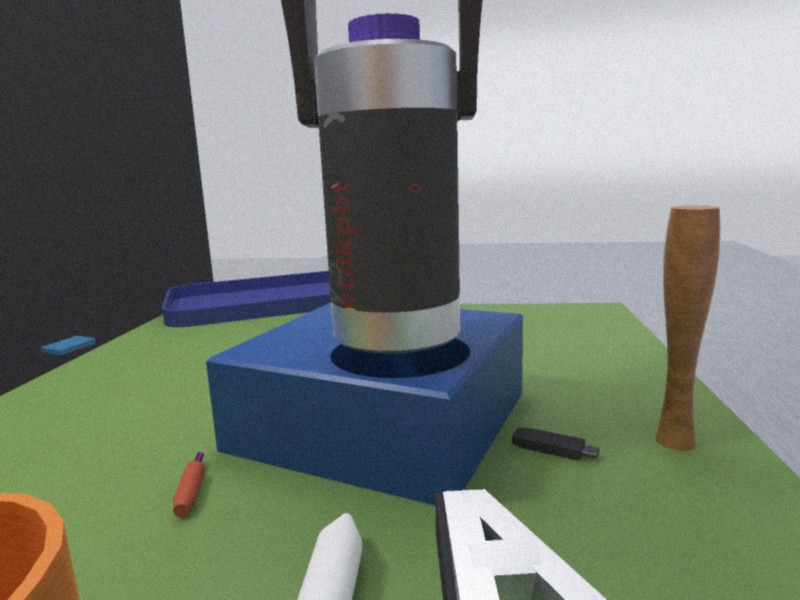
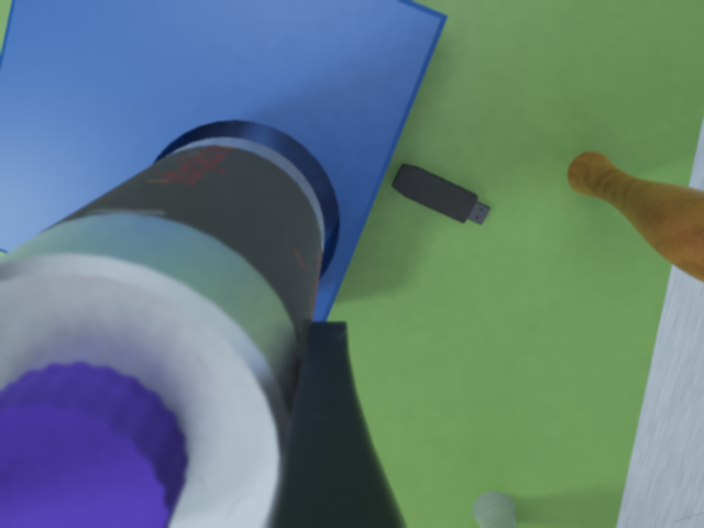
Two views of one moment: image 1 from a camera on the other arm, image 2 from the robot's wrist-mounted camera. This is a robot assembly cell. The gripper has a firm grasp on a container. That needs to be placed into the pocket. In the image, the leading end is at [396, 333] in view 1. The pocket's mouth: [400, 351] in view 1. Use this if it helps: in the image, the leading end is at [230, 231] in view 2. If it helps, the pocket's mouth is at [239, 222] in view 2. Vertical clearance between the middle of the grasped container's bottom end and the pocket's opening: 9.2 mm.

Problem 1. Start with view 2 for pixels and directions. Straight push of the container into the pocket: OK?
Yes. It's lined up and straight, so guide it straight in.
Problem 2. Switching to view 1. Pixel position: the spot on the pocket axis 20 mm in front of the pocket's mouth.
[398, 311]
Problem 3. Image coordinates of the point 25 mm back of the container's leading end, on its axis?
[394, 282]
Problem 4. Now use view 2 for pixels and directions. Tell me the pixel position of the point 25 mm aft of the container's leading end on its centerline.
[216, 254]
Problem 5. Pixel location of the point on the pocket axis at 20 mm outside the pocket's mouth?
[229, 238]
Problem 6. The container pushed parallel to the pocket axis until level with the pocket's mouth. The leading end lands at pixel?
[235, 223]
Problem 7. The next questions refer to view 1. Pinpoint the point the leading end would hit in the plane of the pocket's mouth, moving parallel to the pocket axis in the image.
[397, 352]
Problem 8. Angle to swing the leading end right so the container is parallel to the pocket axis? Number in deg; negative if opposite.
0
